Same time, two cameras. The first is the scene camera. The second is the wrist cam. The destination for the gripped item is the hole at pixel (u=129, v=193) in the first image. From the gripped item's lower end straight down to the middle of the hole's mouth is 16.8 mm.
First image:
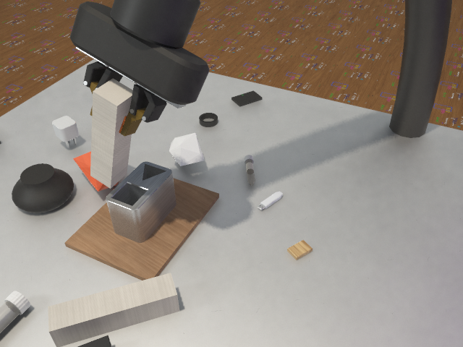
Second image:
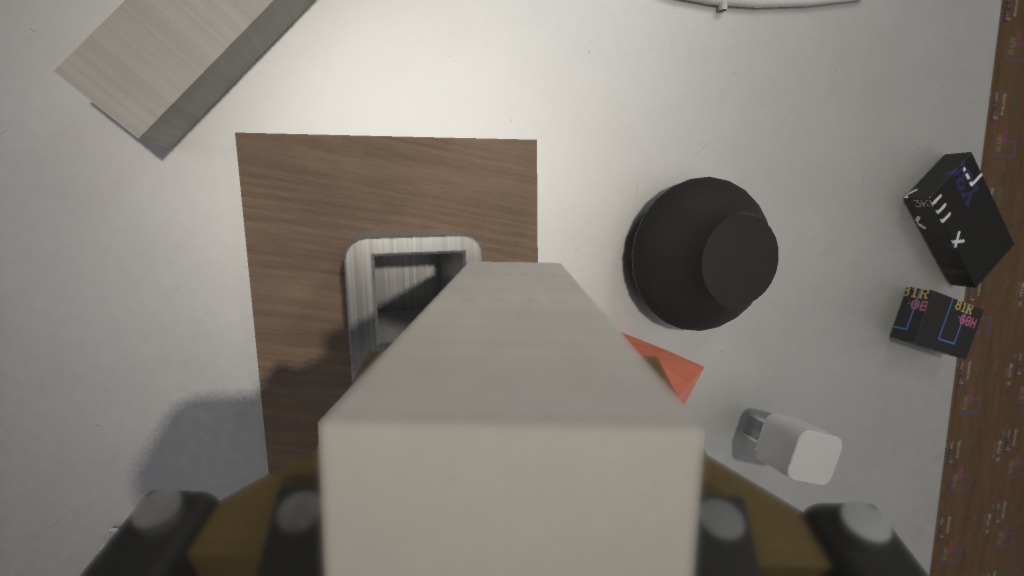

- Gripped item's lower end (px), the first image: (108, 174)
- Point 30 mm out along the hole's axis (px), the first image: (125, 174)
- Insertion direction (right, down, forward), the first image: [0.01, 0.77, 0.64]
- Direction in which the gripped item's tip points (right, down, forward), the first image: [-0.24, 0.65, 0.72]
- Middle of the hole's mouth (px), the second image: (421, 298)
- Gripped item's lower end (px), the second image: (514, 306)
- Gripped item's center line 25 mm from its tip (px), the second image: (513, 323)
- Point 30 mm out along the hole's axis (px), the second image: (432, 315)
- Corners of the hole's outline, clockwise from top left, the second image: (374, 256), (463, 253), (465, 336), (379, 344)
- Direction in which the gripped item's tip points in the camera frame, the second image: [0.01, -0.15, 0.99]
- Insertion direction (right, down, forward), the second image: [-0.28, -0.15, 0.95]
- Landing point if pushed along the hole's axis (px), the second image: (501, 298)
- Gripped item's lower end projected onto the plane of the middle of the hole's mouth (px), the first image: (111, 185)

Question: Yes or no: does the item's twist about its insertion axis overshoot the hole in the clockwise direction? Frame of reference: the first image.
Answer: Yes

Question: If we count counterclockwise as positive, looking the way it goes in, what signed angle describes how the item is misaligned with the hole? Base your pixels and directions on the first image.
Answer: -2°

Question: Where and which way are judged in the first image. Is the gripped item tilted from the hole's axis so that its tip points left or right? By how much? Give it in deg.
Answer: 11° left

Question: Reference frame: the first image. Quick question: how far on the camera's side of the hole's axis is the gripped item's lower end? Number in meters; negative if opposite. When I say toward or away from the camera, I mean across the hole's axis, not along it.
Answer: -0.0219

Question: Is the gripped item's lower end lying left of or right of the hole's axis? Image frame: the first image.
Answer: Left

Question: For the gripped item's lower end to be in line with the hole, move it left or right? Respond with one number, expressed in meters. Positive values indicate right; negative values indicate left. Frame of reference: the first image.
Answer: 0.0187

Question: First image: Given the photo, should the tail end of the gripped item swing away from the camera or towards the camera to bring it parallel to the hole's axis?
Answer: Away

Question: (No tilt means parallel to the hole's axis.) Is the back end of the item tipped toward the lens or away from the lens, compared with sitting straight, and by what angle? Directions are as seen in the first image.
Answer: Toward the lens, 12°
